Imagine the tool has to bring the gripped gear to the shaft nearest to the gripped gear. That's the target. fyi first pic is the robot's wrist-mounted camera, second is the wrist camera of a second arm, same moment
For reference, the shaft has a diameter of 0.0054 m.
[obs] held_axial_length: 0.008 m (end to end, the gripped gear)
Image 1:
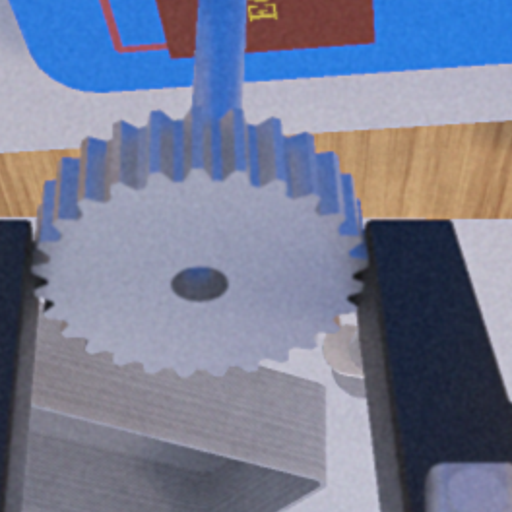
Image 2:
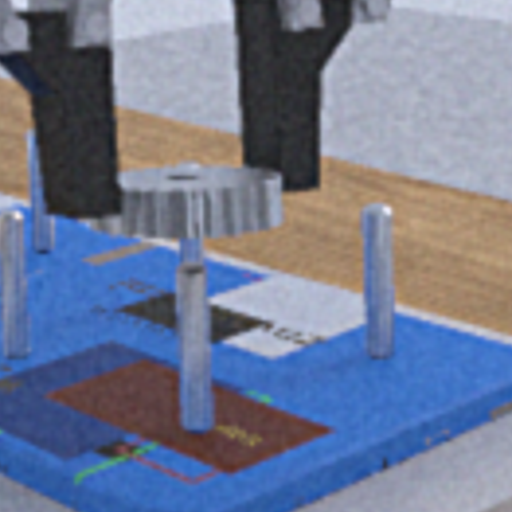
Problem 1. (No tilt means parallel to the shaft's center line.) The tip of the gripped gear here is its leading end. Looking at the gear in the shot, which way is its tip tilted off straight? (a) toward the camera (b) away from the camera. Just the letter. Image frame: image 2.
a

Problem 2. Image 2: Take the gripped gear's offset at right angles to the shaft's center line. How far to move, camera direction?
1 mm away from the camera.

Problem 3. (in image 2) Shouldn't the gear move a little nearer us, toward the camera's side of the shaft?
No

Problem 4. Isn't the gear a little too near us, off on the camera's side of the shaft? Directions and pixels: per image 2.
Yes
